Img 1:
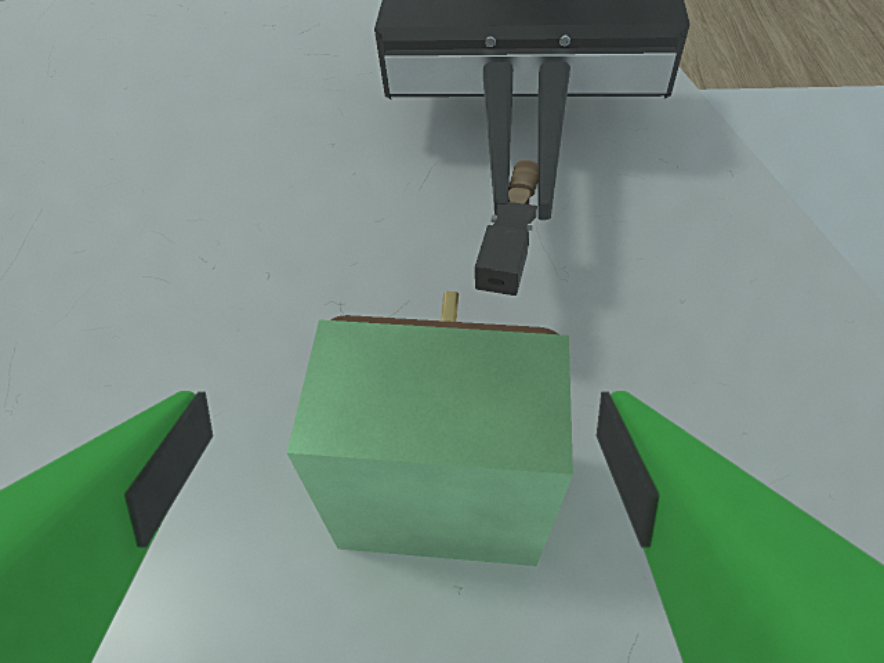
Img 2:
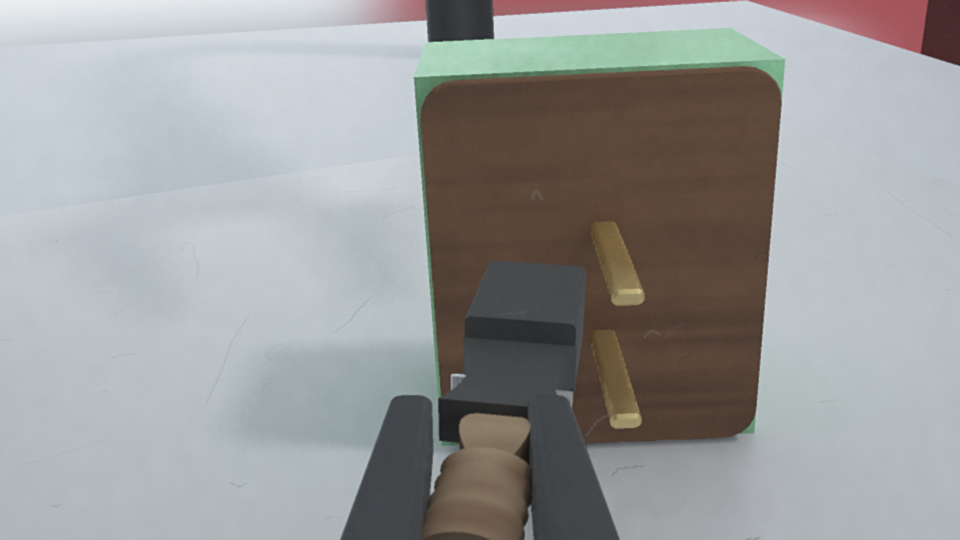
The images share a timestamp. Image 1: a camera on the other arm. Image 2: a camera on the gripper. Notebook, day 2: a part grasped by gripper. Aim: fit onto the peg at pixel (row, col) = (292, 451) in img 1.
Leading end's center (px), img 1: (495, 281)
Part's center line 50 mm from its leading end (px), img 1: (522, 187)
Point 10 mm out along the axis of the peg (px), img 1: (453, 271)
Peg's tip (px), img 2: (628, 298)
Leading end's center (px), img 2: (536, 300)
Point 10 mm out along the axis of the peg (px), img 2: (638, 325)
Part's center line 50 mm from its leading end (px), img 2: (485, 483)
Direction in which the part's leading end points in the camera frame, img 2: [0.17, -0.39, 0.91]
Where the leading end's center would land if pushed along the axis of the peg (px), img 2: (534, 289)
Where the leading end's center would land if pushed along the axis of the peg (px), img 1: (495, 291)

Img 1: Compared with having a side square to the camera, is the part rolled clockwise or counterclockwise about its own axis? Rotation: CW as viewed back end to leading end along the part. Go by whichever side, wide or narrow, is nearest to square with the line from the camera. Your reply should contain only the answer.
Clockwise

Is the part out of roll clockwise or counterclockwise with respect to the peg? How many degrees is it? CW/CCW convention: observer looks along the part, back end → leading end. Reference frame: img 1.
Clockwise, 3°

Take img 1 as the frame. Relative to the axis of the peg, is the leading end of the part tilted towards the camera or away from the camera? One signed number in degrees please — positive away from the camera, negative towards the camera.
1

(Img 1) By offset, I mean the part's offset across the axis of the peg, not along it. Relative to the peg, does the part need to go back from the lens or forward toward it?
Back from the lens, 2.9 mm.

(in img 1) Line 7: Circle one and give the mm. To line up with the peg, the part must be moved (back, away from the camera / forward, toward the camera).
Back, away from the camera, 2.9 mm

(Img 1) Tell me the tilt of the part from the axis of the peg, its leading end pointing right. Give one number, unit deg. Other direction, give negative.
-10

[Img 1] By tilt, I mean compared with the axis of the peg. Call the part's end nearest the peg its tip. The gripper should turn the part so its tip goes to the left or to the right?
So the tip goes to the right.

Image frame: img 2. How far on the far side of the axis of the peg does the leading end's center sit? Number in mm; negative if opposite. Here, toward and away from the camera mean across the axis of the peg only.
-5.8

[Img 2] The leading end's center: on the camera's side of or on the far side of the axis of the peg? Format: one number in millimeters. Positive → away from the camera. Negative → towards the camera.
-5.8
